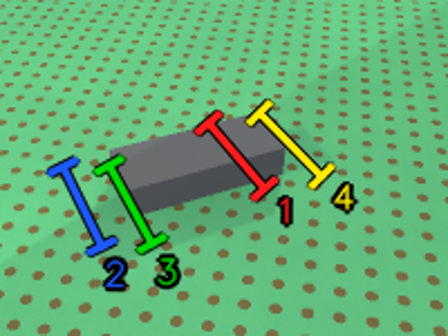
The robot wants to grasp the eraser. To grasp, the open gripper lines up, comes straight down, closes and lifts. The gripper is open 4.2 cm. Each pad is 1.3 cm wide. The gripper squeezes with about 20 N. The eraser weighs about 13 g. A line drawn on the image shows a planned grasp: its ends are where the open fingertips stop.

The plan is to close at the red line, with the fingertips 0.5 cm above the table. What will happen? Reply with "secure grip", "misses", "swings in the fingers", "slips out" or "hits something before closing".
secure grip
